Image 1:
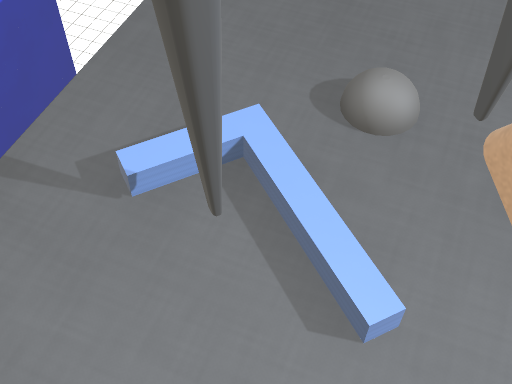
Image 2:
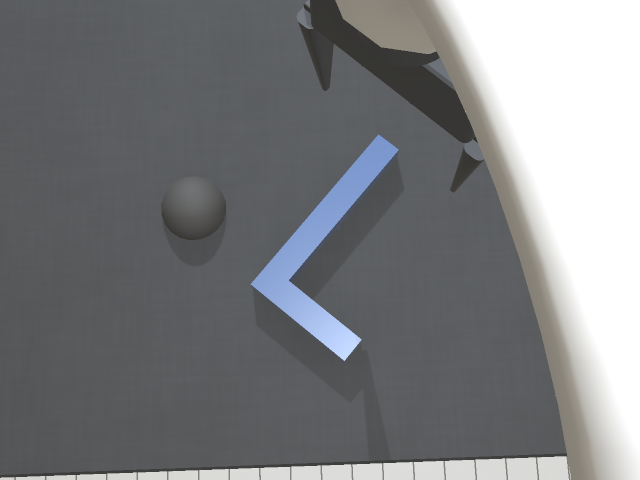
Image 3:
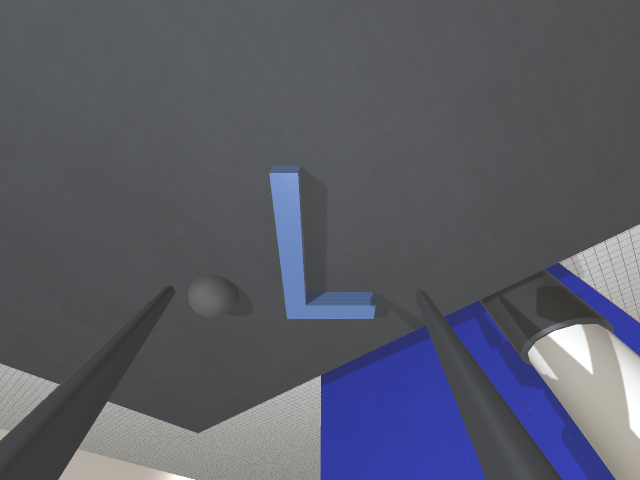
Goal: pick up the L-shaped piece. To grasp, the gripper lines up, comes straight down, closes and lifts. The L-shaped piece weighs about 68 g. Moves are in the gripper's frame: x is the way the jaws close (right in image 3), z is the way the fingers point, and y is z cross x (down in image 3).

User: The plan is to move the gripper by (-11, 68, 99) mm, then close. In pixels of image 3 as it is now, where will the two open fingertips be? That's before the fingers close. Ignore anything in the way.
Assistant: (240, 266) and (352, 268)

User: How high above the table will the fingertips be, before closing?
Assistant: 4 mm

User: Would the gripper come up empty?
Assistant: No
